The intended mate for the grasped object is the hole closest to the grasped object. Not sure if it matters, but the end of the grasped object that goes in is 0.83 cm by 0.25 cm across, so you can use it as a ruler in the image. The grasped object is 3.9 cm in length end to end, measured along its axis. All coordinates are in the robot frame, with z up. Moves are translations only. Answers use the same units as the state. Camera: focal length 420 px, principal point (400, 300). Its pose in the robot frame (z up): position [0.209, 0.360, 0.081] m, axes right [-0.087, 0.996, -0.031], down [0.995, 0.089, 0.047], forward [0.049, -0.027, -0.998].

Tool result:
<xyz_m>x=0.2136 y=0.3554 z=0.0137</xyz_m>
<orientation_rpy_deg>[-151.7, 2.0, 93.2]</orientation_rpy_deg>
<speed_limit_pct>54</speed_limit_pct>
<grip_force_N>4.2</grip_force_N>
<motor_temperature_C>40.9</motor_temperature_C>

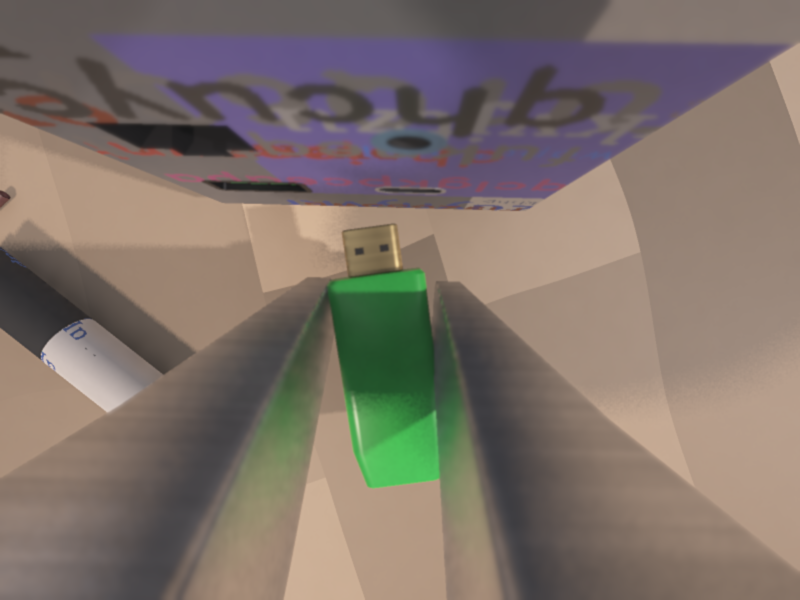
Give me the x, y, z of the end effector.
x=0.2136 y=0.3554 z=0.0137

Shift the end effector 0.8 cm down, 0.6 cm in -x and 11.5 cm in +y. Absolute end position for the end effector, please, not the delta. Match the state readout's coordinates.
x=0.2076 y=0.4704 z=0.0057
